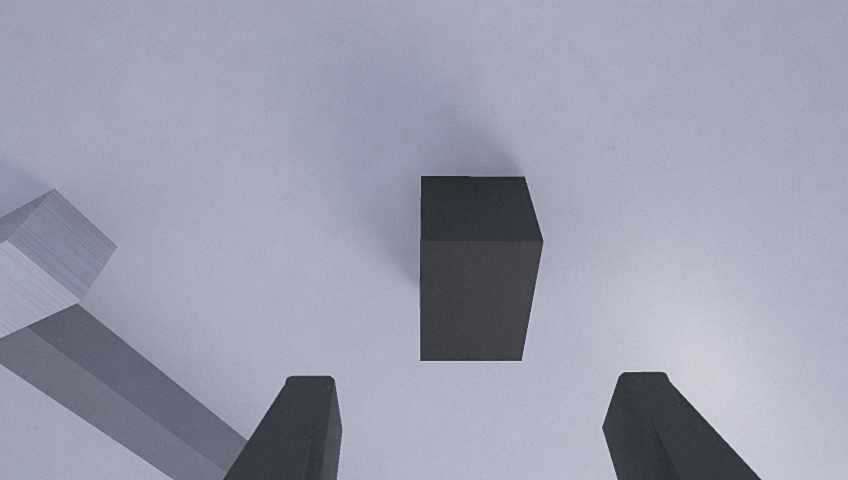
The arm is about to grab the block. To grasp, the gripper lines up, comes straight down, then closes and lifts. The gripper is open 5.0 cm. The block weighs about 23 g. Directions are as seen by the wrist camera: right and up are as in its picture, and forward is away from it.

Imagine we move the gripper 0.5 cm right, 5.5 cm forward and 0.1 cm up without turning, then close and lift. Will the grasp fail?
Yes

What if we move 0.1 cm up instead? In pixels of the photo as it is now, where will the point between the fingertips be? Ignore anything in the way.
[474, 397]
